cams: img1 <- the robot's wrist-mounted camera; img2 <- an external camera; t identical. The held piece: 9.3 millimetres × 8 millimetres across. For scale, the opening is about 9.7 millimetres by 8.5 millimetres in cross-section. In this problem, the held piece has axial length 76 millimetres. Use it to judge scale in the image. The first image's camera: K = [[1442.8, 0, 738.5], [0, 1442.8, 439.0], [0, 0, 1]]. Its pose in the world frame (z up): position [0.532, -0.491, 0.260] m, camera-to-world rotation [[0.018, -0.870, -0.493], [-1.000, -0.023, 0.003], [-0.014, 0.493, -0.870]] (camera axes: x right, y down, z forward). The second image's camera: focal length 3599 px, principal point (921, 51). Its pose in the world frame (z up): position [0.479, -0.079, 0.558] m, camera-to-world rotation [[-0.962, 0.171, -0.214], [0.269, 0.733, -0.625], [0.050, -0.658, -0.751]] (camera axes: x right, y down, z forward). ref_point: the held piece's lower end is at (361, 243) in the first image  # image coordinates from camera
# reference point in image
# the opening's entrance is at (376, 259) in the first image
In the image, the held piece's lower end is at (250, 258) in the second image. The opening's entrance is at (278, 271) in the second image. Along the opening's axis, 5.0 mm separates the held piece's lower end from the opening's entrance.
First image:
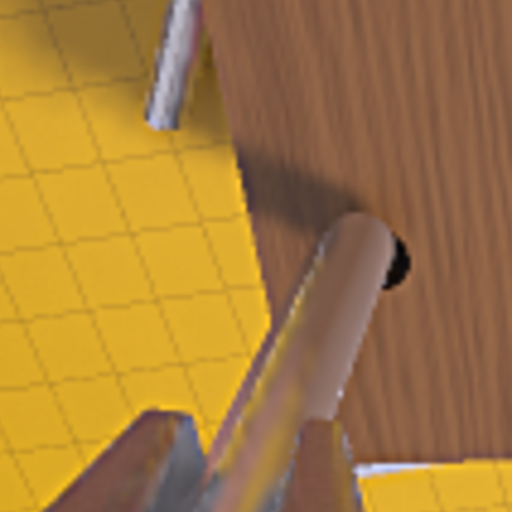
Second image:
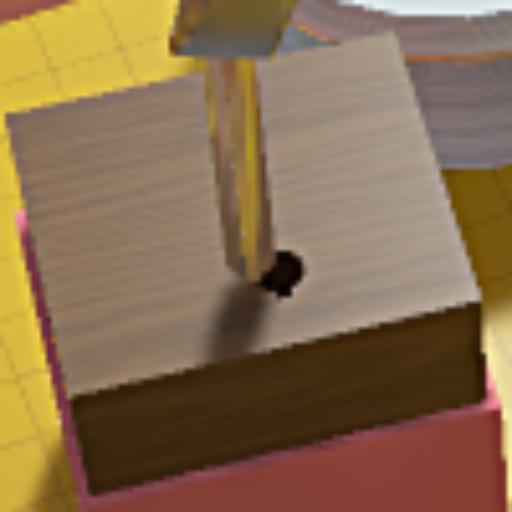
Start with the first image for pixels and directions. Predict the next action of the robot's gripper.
Swing the held piece's back end 4° left, pivoting on its leading end. Roll it 6° counterclockwise, as seen from its back end. Move the held piece 0.004 m down in the image. Then guide it straight in.
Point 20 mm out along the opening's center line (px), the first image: (336, 326)
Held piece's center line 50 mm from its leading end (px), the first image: (269, 460)
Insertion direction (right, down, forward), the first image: [0.01, -0.49, 0.87]
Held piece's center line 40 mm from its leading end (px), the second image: (230, 82)
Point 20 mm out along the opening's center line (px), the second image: (267, 193)
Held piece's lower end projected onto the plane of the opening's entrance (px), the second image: (253, 277)
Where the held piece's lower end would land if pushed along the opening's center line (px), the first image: (370, 228)
